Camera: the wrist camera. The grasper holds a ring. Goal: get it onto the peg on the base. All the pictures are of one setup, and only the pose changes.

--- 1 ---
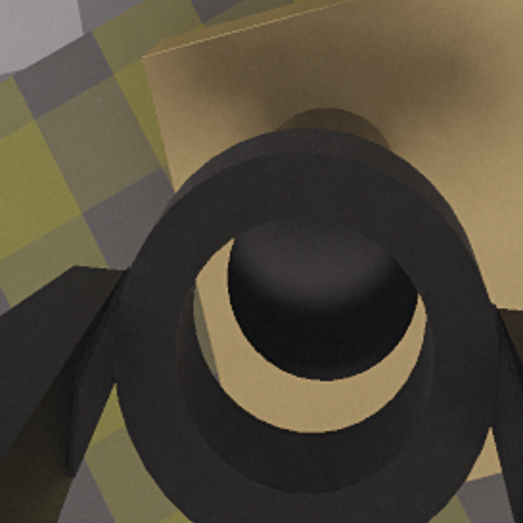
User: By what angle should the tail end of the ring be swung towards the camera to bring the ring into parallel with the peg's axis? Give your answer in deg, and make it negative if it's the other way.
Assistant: 0
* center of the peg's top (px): (323, 277)

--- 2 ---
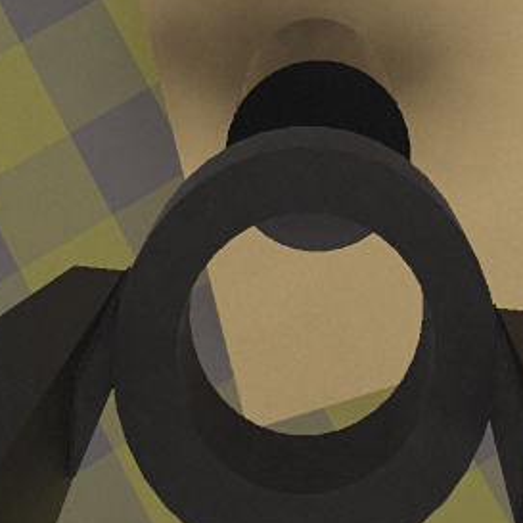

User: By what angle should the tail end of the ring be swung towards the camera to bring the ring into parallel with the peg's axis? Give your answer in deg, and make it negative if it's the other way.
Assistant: -3
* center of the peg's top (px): (318, 154)

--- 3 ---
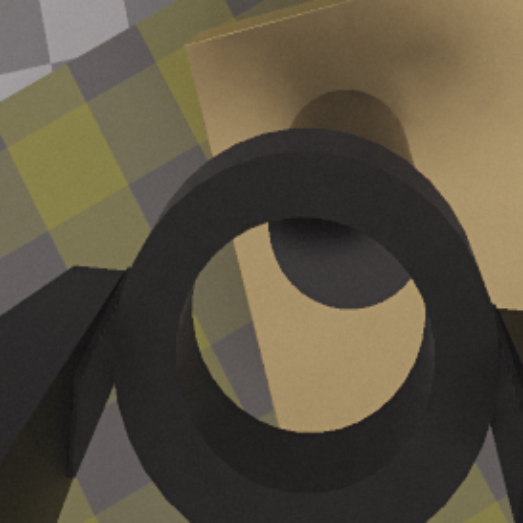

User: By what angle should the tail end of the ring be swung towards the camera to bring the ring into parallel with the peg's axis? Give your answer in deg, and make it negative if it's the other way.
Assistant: 0
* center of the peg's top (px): (348, 224)

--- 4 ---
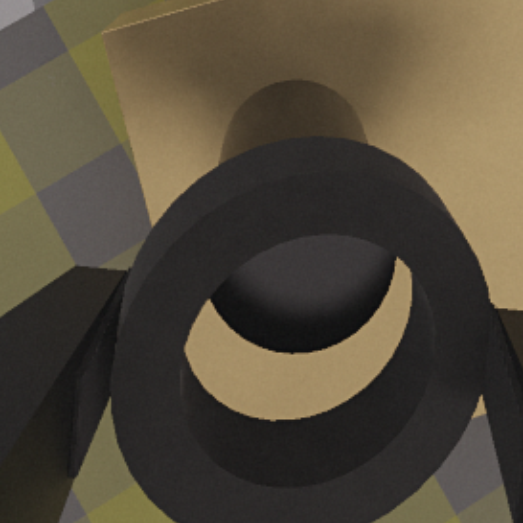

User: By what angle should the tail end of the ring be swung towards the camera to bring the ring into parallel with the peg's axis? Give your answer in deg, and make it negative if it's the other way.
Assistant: +5
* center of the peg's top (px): (299, 253)

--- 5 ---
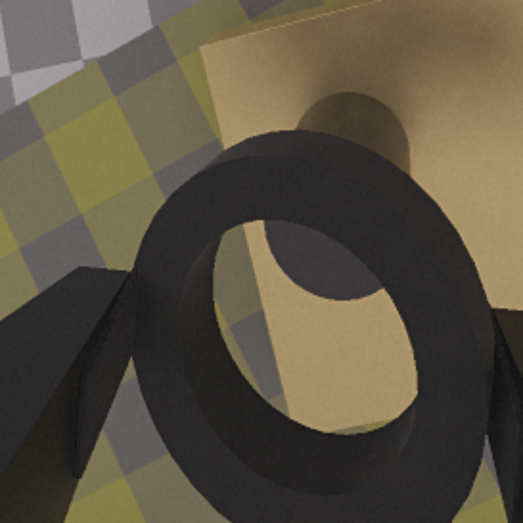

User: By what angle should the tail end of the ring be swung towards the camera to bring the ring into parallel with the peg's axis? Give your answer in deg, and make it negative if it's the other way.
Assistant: +4
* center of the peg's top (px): (337, 221)

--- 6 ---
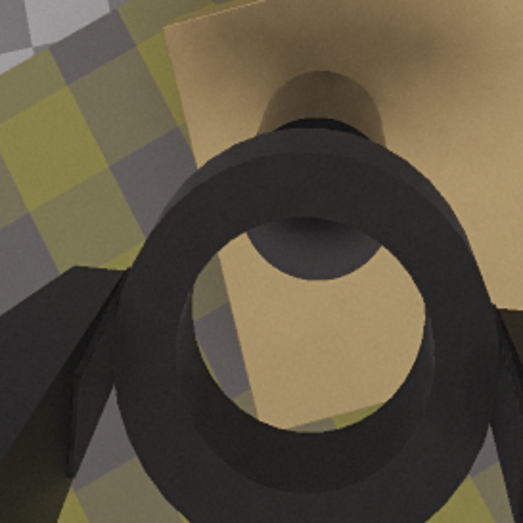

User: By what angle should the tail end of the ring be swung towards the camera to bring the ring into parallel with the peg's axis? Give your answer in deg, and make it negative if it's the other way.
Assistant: 0
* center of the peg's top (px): (316, 198)

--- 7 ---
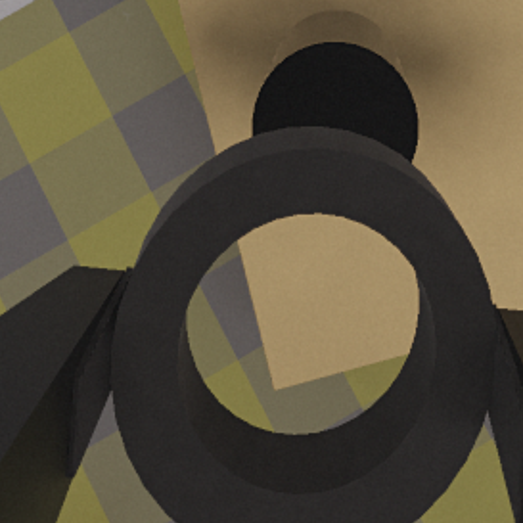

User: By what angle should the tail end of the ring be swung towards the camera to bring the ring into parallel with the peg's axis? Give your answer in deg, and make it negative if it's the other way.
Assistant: -2
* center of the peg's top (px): (335, 127)

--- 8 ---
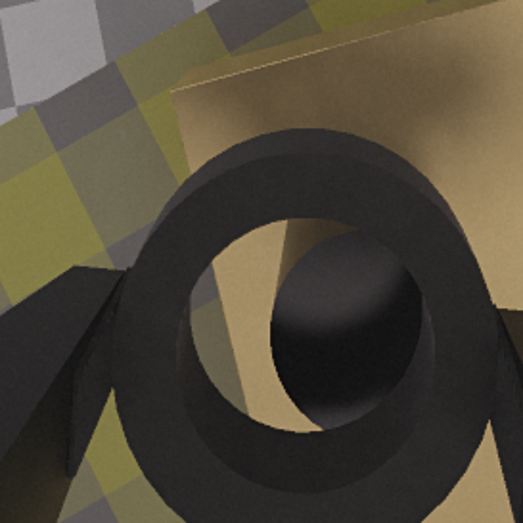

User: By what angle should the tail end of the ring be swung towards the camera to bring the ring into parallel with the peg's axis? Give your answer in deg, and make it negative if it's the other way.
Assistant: 0
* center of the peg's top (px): (370, 335)
